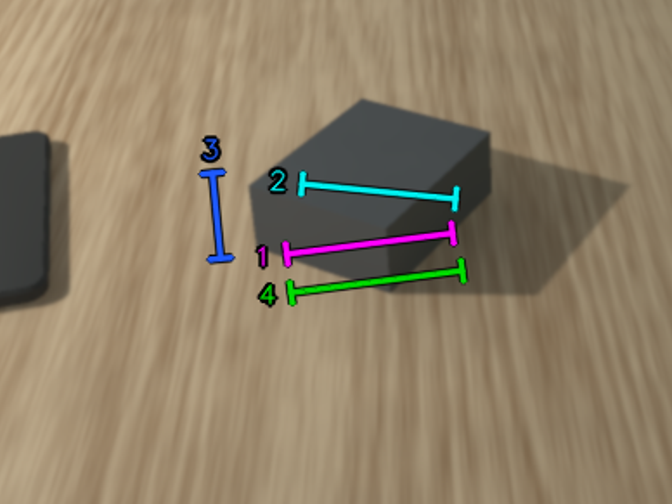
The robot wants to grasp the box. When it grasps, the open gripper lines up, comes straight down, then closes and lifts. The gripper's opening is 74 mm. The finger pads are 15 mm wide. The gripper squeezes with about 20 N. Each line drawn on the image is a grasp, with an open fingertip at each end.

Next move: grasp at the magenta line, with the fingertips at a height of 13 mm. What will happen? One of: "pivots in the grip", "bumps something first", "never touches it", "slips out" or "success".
slips out
